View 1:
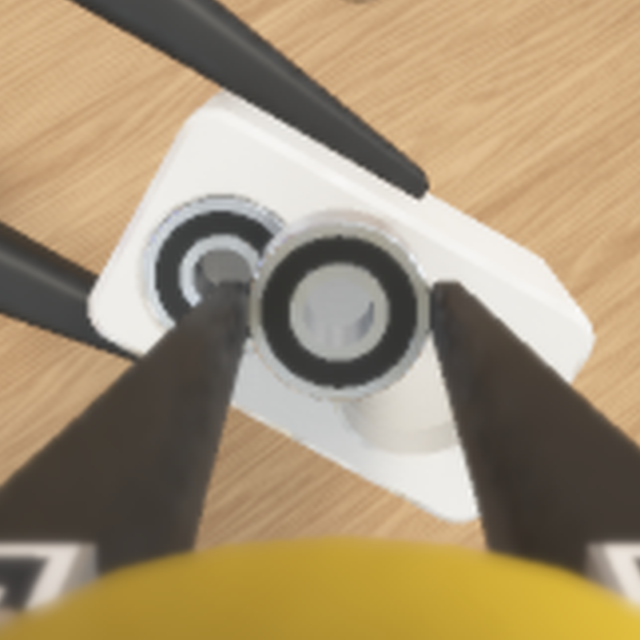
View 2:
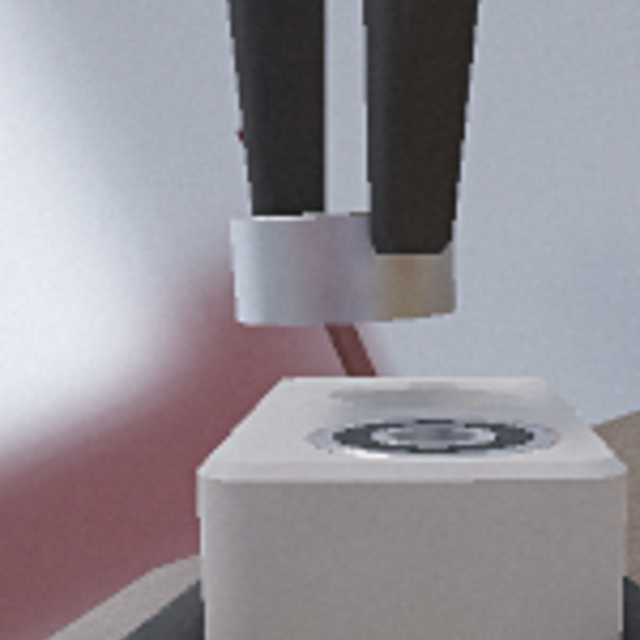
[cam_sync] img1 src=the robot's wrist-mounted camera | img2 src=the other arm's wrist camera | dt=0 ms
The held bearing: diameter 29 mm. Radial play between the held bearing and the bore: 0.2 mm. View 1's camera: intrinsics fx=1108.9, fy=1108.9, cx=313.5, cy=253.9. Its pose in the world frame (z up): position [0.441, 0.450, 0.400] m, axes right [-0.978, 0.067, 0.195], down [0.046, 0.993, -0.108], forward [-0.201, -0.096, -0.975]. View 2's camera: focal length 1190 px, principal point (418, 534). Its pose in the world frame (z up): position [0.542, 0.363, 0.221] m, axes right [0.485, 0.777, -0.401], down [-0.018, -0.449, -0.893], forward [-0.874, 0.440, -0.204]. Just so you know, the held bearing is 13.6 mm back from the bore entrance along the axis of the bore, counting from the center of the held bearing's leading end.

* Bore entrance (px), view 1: (414, 384)
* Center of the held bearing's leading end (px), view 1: (339, 294)
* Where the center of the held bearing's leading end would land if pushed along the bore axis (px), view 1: (338, 273)
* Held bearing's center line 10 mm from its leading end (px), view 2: (343, 237)
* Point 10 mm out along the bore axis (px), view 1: (418, 404)

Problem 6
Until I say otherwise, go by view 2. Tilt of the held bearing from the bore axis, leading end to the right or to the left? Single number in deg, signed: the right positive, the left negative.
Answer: 2

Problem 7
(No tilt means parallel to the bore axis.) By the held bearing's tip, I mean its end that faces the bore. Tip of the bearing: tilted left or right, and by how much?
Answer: Right by 2°
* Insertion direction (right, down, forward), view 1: [0.02, -0.24, 0.97]

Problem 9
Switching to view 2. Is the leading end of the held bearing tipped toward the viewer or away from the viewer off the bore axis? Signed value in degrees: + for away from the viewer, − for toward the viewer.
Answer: 1

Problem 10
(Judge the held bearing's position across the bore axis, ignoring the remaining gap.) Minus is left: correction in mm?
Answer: 11.5 mm
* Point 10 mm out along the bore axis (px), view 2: (428, 328)
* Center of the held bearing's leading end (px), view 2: (347, 314)
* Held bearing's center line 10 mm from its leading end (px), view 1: (339, 308)
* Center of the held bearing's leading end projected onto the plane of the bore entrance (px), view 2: (349, 415)

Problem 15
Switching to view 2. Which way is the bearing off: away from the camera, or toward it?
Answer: toward
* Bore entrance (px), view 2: (429, 393)

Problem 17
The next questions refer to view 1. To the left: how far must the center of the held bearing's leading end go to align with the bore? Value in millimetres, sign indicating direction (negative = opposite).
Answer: -11.3

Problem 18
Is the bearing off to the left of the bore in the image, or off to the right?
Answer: It's off to the left.
